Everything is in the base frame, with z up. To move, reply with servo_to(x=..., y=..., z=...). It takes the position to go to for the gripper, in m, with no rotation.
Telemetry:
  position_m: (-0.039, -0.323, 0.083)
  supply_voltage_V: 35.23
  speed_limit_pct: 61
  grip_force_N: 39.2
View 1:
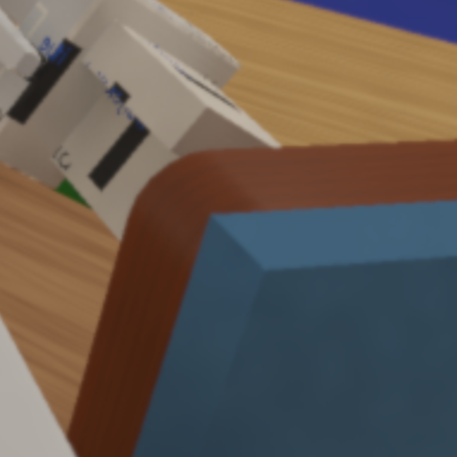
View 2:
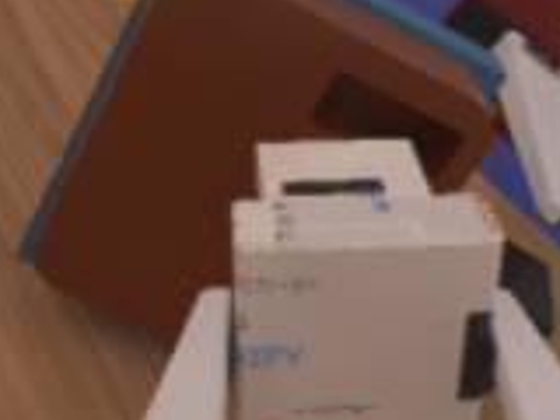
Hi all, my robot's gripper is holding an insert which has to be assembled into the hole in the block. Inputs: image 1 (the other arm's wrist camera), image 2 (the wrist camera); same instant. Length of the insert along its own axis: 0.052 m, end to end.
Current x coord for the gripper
-0.039
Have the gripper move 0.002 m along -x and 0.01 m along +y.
servo_to(x=-0.041, y=-0.313, z=0.083)
